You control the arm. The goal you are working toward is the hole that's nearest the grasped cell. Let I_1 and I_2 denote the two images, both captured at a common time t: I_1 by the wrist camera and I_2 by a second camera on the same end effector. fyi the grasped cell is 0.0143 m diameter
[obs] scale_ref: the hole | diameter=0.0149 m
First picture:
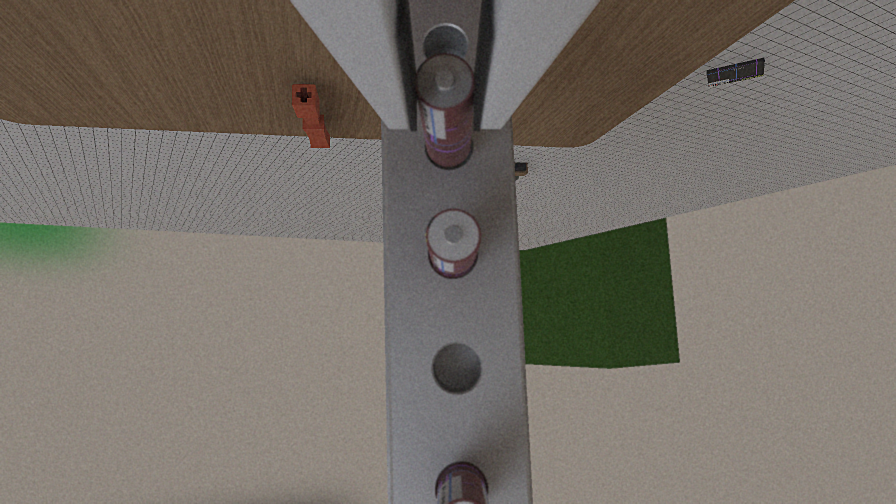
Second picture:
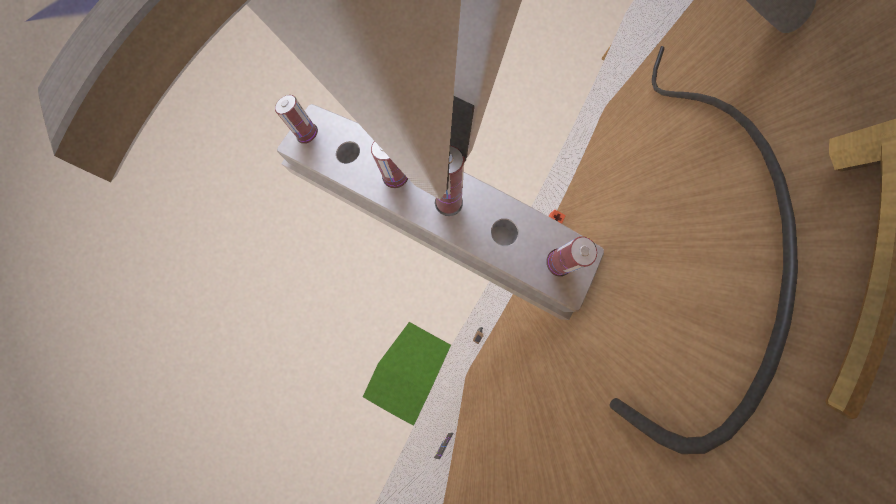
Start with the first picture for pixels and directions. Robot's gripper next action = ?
It's lined up and straight, so guide it straight in.
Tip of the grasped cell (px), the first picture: (448, 145)
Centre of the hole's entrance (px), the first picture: (449, 146)
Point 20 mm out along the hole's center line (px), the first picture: (448, 124)
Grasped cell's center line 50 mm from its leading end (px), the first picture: (444, 81)
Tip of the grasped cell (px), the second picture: (448, 201)
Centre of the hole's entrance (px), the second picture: (448, 202)
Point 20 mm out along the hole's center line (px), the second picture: (449, 189)
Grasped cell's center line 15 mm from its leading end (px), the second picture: (448, 191)
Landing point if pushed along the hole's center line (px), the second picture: (448, 202)
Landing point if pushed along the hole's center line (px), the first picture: (448, 146)
